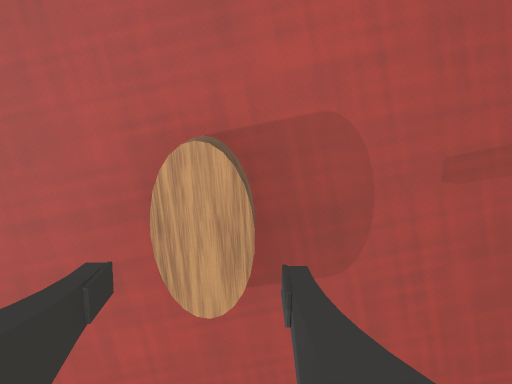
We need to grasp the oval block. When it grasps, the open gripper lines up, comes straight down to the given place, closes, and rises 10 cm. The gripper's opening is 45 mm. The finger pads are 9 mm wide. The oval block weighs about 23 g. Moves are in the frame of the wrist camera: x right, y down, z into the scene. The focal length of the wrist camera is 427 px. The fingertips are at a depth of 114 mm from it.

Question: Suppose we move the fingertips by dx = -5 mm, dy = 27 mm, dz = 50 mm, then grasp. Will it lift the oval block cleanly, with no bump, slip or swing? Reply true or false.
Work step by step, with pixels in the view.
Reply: Open fingertips: (143, 320) and (260, 322)
Their height above the table: 10 mm
Way in: clear.
Between the pads: nothing. They close 3 mm to the side of it.
Answer: false

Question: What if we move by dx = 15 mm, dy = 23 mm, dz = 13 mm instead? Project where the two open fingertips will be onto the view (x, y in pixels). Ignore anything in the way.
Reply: (177, 346) and (328, 349)

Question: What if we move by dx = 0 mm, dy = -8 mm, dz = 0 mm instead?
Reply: (113, 245) and (281, 248)

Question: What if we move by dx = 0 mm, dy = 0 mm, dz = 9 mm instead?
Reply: (123, 270) and (279, 273)

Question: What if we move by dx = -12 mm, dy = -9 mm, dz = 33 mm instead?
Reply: (110, 232) and (241, 235)

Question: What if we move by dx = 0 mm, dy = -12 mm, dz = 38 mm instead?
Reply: (148, 222) and (275, 224)

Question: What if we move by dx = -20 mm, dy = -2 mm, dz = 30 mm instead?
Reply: (83, 254) and (217, 256)
